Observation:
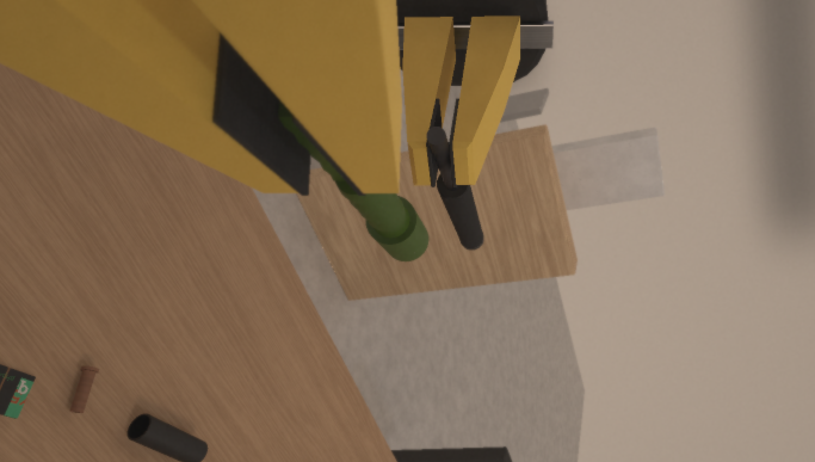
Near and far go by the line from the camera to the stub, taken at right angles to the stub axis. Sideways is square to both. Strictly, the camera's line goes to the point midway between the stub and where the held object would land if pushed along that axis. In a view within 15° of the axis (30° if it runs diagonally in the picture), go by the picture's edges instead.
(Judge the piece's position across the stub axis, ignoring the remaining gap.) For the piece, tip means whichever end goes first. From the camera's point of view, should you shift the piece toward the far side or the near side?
The far side
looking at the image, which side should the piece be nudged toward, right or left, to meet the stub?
right
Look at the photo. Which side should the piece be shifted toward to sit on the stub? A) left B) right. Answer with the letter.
B
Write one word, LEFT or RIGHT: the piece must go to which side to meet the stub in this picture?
RIGHT
